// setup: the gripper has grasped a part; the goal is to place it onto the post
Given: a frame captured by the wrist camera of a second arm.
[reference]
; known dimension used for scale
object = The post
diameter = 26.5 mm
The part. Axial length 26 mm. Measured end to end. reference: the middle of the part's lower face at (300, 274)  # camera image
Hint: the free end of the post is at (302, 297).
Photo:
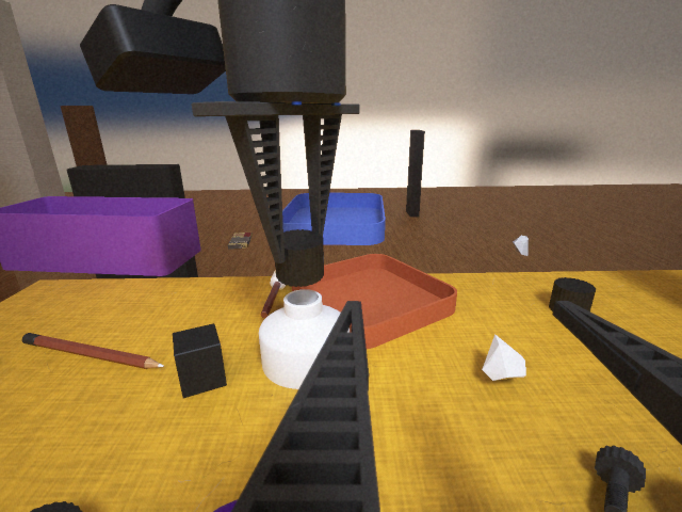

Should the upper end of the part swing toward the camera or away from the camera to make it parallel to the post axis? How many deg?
Away, 6°

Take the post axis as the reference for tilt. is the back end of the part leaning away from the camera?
no
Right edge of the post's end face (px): (321, 296)
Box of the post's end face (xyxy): [284, 289, 321, 306]
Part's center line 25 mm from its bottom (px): (298, 240)
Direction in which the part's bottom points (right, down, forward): [-0.01, 0.89, 0.45]
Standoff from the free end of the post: 18.9 mm
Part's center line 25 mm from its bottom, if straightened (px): (298, 238)
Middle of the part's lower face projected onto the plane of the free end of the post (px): (301, 299)
